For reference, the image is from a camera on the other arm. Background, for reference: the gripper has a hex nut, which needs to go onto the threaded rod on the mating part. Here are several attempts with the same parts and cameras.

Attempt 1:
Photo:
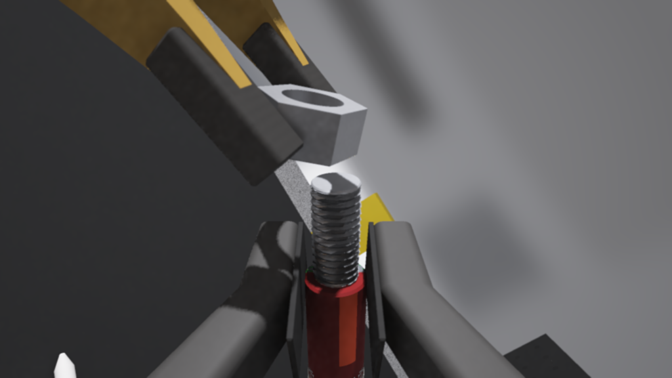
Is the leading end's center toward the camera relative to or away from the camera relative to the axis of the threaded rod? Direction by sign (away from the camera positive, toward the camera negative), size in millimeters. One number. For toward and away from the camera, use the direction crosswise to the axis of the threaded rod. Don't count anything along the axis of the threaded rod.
-2.9

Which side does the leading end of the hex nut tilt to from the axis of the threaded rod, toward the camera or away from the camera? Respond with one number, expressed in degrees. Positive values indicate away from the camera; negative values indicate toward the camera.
1

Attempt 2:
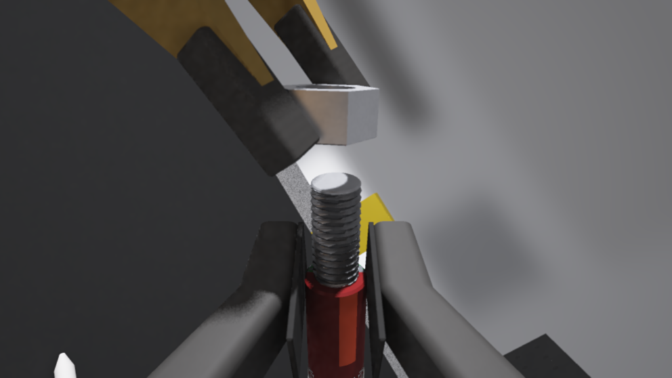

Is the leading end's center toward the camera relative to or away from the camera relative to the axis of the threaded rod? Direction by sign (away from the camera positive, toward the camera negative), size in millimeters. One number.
0.6

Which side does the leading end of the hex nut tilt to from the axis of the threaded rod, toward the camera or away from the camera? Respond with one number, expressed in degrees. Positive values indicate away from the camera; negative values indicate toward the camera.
-6

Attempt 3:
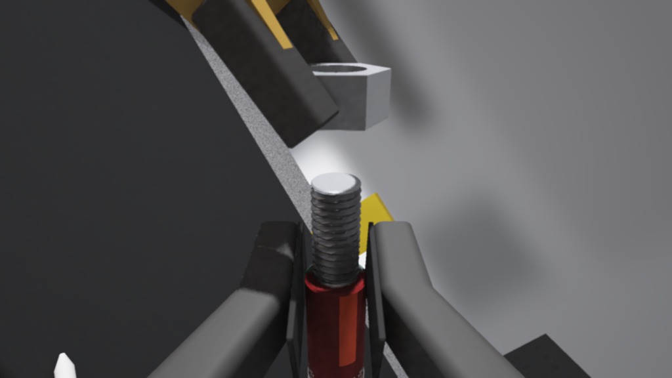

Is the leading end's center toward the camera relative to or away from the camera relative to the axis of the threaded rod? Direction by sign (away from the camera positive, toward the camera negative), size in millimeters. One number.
0.0

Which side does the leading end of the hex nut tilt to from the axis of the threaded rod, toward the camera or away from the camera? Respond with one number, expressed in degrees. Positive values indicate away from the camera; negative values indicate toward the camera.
0

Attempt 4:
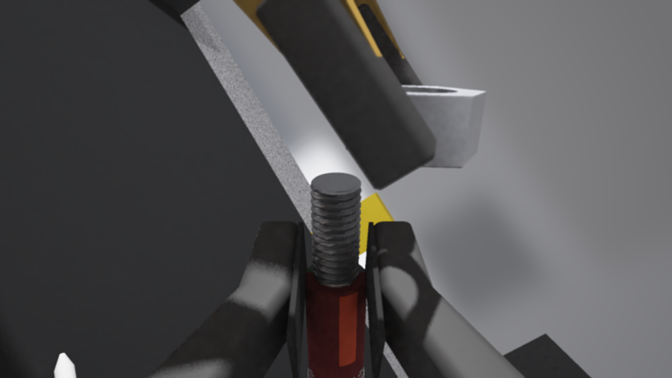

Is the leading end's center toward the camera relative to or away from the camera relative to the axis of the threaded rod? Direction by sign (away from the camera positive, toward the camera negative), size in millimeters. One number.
-16.9

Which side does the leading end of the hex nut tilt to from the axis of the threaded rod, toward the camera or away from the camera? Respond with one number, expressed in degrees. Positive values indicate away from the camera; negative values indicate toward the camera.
-5

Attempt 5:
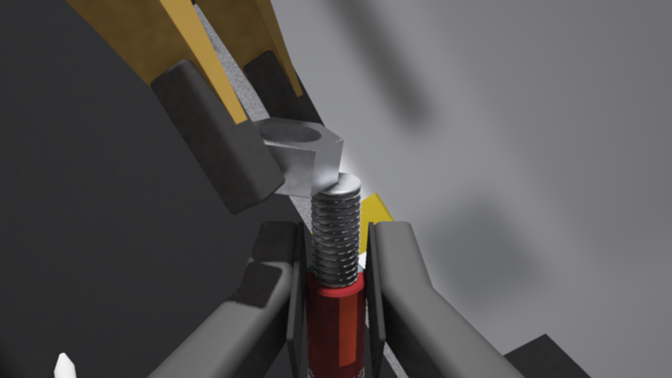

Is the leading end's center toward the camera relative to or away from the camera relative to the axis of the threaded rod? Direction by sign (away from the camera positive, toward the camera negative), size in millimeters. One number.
-0.4

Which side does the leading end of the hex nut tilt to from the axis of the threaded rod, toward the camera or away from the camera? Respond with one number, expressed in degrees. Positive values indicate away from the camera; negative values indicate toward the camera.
1

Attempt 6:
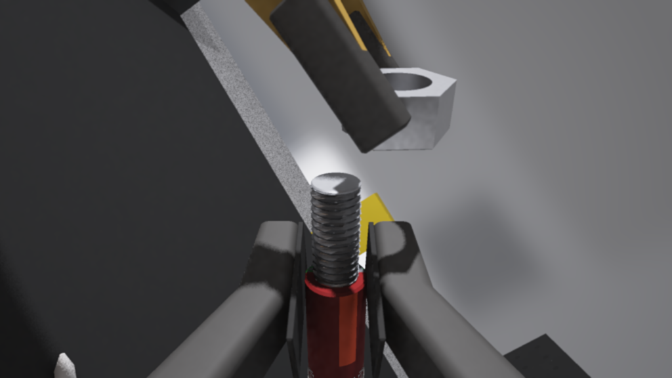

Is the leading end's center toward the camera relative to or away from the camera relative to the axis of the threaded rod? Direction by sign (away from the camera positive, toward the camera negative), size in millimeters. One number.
-1.8

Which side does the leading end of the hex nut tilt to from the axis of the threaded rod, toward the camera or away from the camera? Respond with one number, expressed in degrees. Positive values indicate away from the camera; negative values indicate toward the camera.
7

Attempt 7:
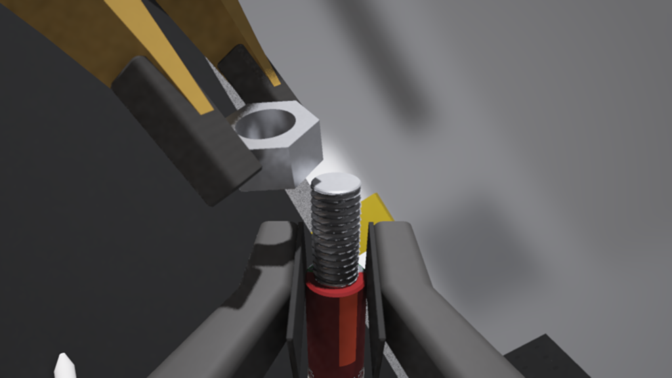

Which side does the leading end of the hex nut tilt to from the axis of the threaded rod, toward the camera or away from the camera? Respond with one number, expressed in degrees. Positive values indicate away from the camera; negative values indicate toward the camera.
14
